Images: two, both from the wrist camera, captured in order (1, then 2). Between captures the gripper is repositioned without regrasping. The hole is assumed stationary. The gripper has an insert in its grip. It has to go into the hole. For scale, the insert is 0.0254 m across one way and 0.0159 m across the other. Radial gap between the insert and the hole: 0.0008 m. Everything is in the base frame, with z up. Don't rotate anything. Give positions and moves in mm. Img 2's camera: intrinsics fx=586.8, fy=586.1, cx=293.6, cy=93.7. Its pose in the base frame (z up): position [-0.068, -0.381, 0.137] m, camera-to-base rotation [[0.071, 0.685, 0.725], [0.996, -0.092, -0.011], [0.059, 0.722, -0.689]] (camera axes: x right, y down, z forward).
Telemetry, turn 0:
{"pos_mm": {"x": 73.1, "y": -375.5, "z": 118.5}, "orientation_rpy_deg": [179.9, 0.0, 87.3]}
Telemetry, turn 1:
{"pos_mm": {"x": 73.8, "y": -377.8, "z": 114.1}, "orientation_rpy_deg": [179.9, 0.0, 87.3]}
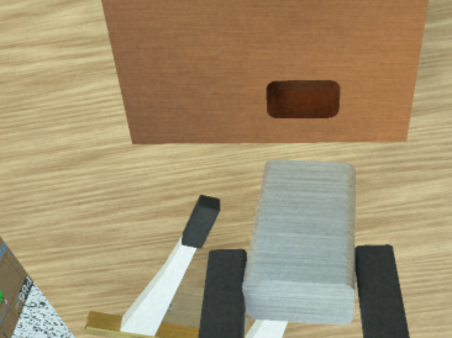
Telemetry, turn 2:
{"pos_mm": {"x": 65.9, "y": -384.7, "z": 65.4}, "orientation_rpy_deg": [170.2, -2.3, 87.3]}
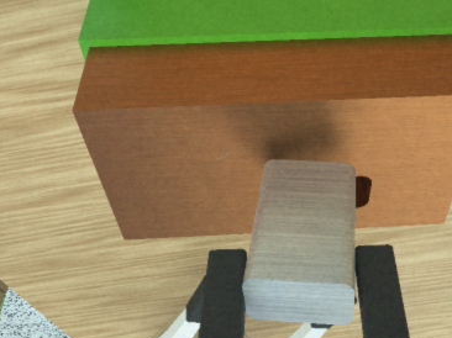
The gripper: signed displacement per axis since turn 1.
{"x": -7.9, "y": -6.9, "z": -48.7}

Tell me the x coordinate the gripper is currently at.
65.9 mm
